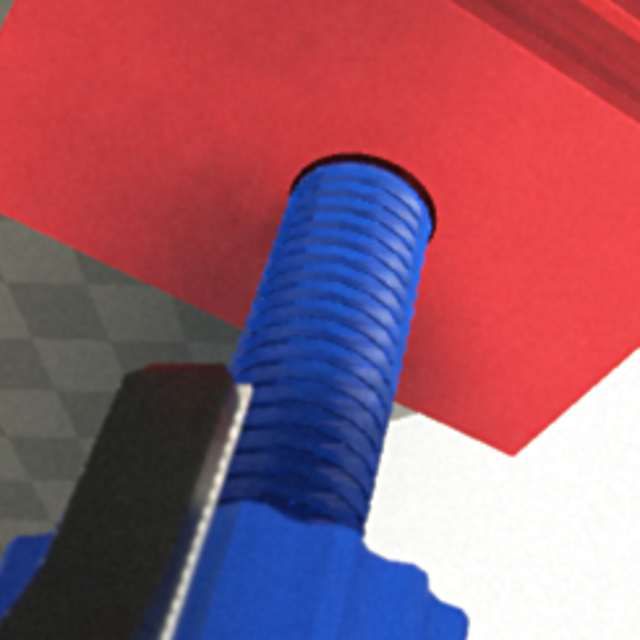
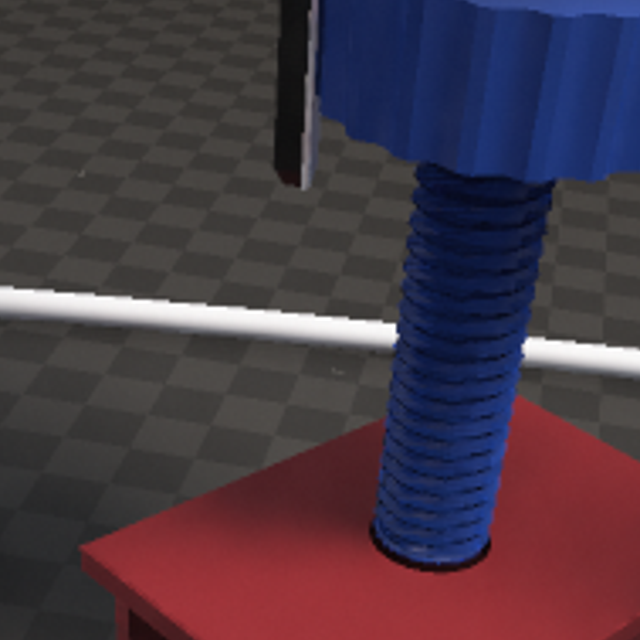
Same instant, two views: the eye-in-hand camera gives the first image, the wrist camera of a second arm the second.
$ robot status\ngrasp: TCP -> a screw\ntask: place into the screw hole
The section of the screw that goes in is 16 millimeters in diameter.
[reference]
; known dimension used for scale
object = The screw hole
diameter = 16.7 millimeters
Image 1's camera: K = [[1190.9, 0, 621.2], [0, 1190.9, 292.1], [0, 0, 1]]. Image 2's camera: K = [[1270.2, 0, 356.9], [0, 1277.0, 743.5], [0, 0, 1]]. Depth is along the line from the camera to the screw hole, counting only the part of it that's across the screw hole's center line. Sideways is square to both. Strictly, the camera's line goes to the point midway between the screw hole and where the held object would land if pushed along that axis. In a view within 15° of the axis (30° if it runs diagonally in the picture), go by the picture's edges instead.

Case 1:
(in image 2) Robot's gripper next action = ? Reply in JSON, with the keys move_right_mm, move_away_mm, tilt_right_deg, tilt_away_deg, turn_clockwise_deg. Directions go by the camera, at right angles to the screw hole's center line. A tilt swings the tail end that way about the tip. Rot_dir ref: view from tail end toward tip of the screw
{"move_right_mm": 0.0, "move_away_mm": -0.2, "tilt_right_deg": 0, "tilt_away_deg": 0, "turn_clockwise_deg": 0}
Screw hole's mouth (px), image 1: [362, 212]
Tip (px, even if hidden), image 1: [360, 214]
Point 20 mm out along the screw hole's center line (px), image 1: [327, 339]
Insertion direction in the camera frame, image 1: [0.02, -0.69, 0.73]
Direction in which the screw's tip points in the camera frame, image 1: [0.02, -0.69, 0.73]
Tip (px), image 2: [430, 532]
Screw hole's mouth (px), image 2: [430, 535]
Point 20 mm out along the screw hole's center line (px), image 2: [450, 401]
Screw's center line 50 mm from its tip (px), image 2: [489, 145]
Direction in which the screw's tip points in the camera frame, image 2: [-0.09, 0.72, 0.69]
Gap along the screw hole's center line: 0 mm
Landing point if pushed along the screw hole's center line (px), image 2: [430, 535]
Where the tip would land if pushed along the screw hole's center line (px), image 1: [361, 212]
